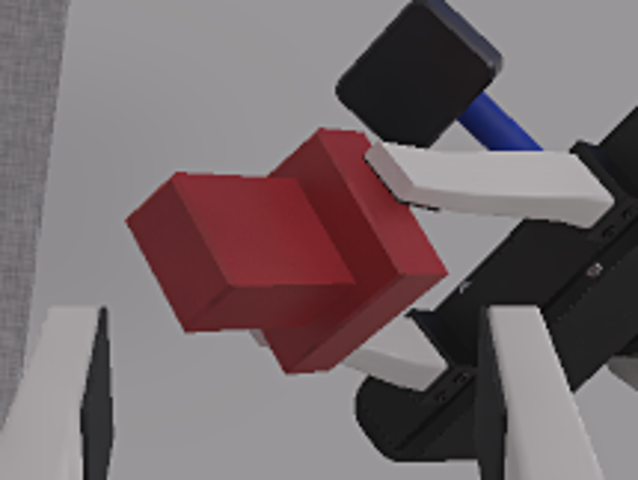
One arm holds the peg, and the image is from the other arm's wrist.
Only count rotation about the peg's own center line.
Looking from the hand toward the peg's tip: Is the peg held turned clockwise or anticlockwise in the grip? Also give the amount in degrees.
Anticlockwise, 8°
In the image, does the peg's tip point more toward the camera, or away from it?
Toward
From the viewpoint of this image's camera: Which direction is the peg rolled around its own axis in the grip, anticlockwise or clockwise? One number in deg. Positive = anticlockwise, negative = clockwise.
-8
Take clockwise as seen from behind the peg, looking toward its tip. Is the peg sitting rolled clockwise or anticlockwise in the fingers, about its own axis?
Anticlockwise
